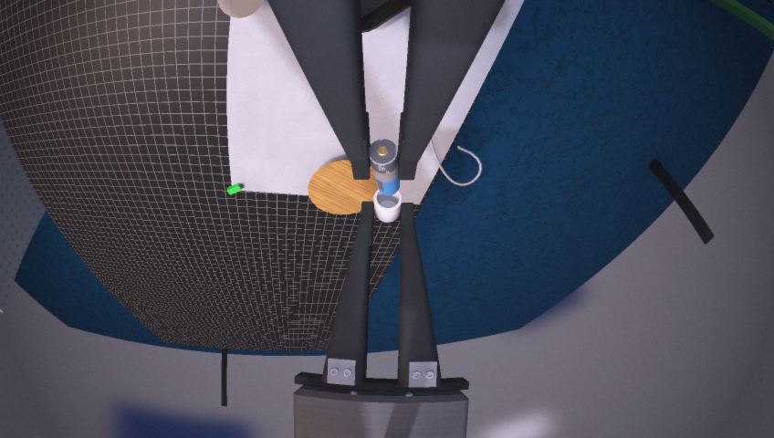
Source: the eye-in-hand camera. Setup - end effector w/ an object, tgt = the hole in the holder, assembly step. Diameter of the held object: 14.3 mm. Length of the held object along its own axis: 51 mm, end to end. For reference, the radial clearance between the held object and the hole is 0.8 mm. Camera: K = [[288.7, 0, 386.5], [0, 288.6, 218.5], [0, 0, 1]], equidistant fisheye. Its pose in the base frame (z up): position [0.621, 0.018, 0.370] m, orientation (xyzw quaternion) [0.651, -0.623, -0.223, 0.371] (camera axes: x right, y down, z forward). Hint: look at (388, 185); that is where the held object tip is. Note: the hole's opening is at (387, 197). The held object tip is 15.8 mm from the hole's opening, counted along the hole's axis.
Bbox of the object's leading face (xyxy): [377, 175, 399, 195]
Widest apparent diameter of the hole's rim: 23 px
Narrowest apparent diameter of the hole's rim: 20 px
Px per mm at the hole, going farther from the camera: 1.3
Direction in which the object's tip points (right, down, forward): [0.07, 0.22, 0.97]
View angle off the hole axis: 28 degrees
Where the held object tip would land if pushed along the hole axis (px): (388, 196)
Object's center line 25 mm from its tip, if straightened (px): (389, 163)
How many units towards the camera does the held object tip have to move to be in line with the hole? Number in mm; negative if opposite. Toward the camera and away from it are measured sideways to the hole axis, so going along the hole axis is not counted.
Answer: 0.8
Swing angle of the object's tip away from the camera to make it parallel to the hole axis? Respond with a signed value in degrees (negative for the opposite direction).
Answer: -12
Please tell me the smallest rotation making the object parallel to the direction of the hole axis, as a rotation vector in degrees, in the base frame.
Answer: [0, 11, -6]
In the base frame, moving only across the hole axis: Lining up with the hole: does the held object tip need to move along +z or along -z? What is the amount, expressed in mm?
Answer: 0.7 mm +z
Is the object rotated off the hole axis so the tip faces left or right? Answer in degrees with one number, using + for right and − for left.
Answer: 4
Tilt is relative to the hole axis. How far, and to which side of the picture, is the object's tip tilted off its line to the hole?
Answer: 4° to the right
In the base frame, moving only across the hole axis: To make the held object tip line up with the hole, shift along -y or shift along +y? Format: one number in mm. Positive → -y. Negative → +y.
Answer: -0.4
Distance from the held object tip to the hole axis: 0.9 mm
